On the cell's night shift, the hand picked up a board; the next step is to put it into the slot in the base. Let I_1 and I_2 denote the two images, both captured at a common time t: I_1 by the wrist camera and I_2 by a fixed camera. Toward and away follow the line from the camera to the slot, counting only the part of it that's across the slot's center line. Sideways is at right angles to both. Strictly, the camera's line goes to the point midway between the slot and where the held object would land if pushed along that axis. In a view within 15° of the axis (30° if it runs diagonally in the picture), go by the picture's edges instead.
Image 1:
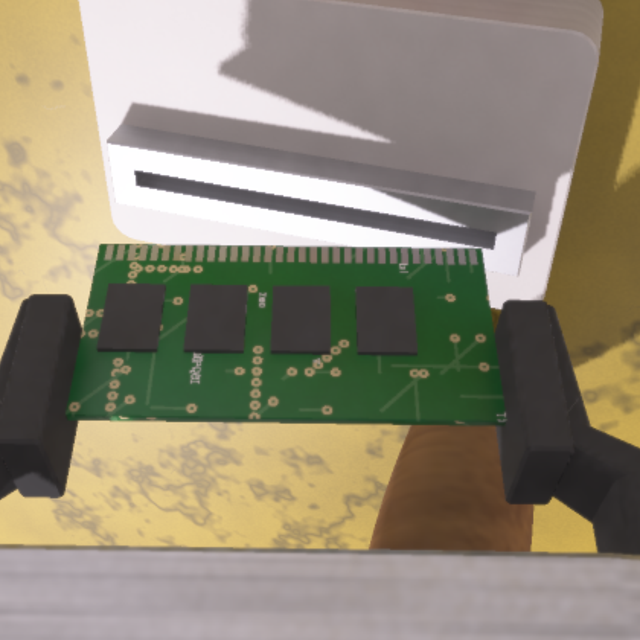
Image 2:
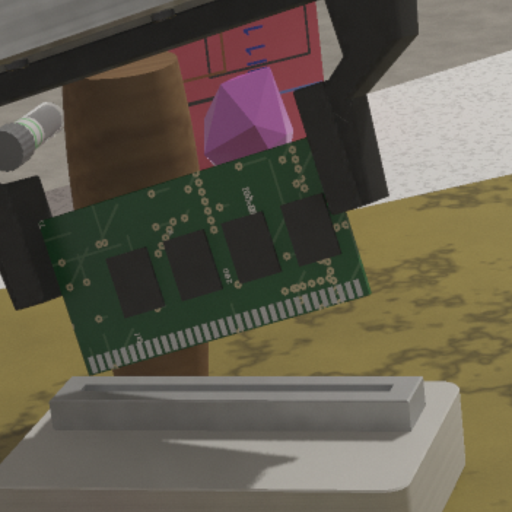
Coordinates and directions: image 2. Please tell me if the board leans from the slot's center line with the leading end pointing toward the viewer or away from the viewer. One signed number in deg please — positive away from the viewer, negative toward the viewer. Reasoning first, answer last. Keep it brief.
If it were straight, the board would be seen about 70° from end-on
It's seen about 86° from end-on
Its back end leans 86 - 70 = 16° away from the viewer, so its leading end points toward the viewer
Final answer: -16

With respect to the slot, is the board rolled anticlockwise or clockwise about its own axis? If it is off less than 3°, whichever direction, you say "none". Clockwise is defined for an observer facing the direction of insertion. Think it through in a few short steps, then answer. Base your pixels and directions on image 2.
Across its leading end, its midline runs from (95, 374) to (365, 296)
Matched to the slot, that would run from (94, 375) to (366, 295)
So it's rolled about 1° clockwise
Final answer: none

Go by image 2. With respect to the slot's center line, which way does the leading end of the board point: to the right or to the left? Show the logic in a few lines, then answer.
Leading end at (227, 336)
30 mm back along its center line: (184, 202)
If it were straight, that would be at (211, 202)
The difference has a component of 26.4 px to the left
At about 4.74 px/mm, that's 26.4 / 4.74 = 5.6 mm
Its back end leans asin(5.6 / 30) = 11° that way, so its leading end points to the right
Final answer: Right

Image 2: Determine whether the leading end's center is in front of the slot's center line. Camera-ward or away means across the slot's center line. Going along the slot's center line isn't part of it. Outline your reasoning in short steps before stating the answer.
Image 2: leading end at (227, 336), slot at (234, 388)
Image 1: leading end at (290, 248), slot at (307, 208)
Let g be the gap along the axis, d the offset away from image 2's camera, and s the offset to the right in image 2
s ≈ -0.1 mm
In image 2 it looks 11.2 mm out along the axis: 0.93 g + 0.36 d = 11.2
In image 1 it looks 0.5 mm across the axis (right is positive): 0.64 d - 0.77 s = 0.5
Solving: g = 11.8 mm, d = 0.7 mm
Final answer: No
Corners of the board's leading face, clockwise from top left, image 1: (107, 242), (474, 247), (473, 253), (108, 248)
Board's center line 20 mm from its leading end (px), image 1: (287, 339)
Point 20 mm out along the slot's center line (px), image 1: (274, 272)
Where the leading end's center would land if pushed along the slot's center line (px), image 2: (234, 386)
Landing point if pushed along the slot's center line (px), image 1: (308, 211)
